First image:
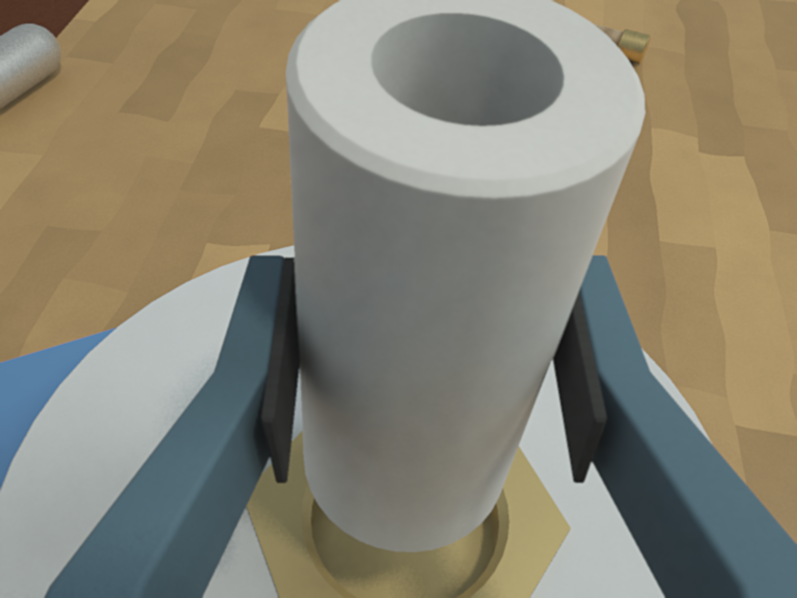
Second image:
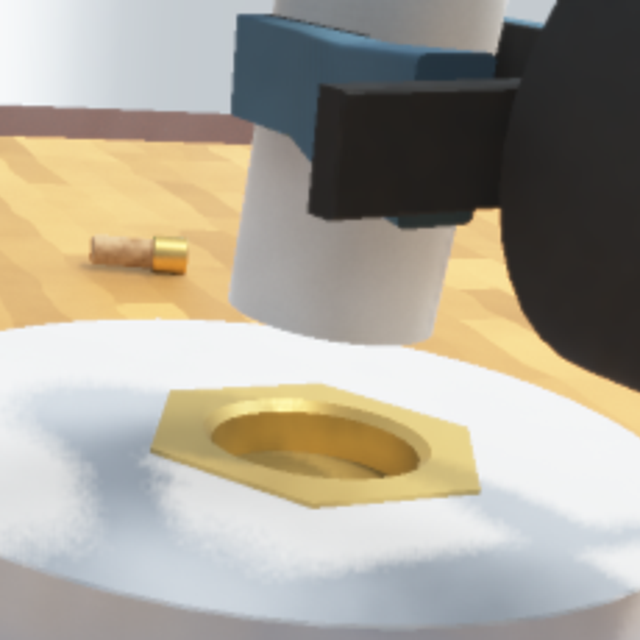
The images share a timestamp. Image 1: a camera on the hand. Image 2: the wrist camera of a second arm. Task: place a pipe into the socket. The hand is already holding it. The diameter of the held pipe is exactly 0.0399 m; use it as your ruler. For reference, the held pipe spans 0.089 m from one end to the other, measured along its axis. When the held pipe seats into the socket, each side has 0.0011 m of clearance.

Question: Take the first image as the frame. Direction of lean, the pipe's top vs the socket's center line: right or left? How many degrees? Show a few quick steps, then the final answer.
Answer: Lower end at (405, 453)
50 mm back along its center line: (431, 290)
If it were straight, that would be at (419, 284)
The difference has a component of 12.9 px right
At about 6.71 px/mm, that's 12.9 / 6.71 = 1.9 mm
Its top leans asin(1.9 / 50) = 2° that way, so its lower end points left
=> right, 2 degrees
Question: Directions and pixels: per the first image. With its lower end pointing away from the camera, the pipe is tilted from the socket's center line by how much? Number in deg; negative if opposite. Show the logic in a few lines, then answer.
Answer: If it were straight, the pipe would be seen about 30° from end-on
It's seen about 29° from end-on
Its top leans 30 - 29 = 1° toward the camera, so its lower end points away from the camera
=> 1
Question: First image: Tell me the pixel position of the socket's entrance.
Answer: (405, 511)
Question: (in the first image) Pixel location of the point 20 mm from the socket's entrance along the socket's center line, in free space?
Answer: (409, 466)
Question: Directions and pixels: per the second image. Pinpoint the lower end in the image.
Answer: (330, 313)
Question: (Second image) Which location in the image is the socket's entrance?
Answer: (317, 436)
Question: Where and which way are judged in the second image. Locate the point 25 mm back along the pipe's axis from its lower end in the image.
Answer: (356, 178)
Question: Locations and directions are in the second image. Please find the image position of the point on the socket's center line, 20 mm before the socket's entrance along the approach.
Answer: (331, 338)
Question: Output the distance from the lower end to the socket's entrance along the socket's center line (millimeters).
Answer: 25.0 mm
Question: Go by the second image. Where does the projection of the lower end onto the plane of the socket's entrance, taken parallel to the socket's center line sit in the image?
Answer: (312, 437)
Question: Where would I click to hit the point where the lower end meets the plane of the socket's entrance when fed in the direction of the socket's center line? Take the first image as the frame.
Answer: (400, 510)
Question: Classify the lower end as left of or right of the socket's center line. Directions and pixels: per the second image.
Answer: left
